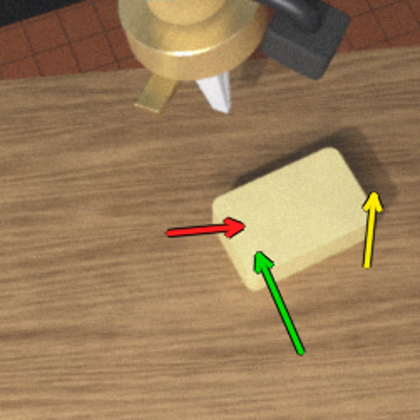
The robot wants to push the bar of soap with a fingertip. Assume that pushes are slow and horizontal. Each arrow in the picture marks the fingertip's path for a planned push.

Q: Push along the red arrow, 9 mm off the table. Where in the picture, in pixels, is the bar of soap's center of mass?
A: (292, 218)

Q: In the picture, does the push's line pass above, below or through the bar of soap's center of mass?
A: Through it

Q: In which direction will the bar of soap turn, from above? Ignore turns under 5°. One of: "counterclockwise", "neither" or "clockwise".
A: neither
